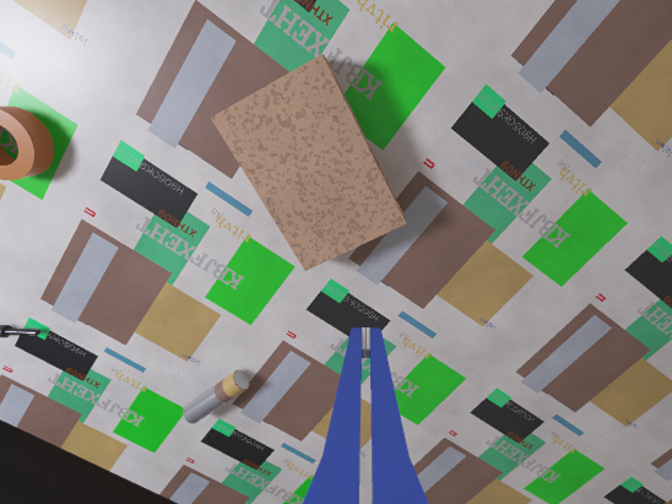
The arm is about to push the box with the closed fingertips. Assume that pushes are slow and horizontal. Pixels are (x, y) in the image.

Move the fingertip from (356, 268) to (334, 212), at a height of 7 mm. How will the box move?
It slides along with almost no turn.
